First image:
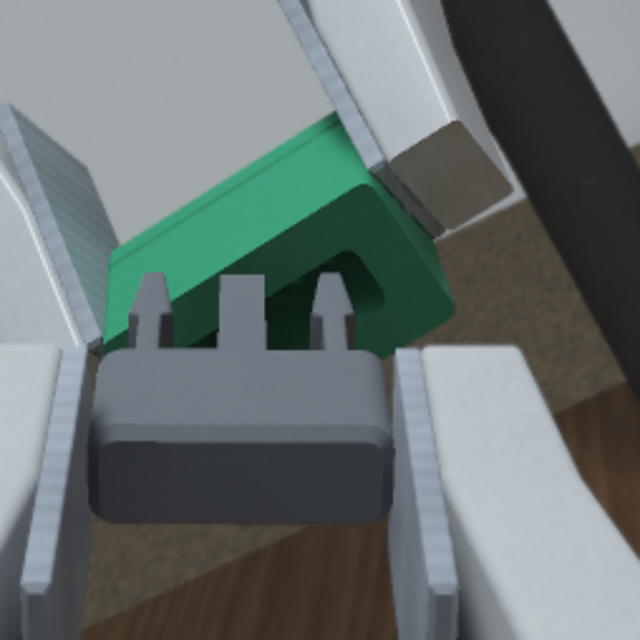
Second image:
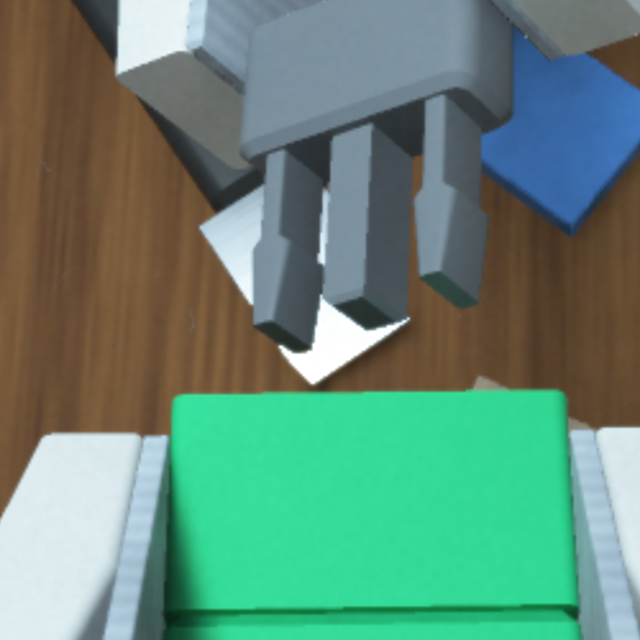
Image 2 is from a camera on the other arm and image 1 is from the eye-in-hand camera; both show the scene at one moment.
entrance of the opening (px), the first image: x=279, y=330
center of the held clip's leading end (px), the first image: x=242, y=302
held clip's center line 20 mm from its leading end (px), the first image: x=241, y=409
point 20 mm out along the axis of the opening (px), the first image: x=290, y=427
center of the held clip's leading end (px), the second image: x=364, y=314
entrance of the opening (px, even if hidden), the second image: x=370, y=437
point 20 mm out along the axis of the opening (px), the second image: x=367, y=230
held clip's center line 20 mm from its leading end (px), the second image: x=374, y=113
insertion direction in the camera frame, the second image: [0.02, 0.86, -0.51]
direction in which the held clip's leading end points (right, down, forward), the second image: [-0.03, 0.85, -0.52]
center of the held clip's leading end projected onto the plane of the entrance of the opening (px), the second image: x=365, y=397
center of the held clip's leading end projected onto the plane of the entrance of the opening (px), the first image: x=239, y=270

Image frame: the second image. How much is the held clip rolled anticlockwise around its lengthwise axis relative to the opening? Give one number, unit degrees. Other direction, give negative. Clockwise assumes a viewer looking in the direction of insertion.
-34

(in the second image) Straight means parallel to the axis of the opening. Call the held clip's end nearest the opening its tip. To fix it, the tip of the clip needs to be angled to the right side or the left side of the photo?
It needs to be angled to the right side.

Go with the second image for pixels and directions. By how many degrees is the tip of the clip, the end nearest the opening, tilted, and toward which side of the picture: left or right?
3° to the left

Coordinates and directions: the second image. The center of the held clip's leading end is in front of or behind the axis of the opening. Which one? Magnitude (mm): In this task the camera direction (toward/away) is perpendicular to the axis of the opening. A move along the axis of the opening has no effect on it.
7.6 mm in front

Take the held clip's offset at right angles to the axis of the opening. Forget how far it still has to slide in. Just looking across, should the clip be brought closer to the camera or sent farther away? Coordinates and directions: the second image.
farther away

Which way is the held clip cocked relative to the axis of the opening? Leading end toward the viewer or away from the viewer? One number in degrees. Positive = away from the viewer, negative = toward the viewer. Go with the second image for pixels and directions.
-1

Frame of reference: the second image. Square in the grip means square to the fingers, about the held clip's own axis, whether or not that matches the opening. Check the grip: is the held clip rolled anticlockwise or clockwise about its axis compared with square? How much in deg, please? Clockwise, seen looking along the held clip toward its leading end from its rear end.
0 deg
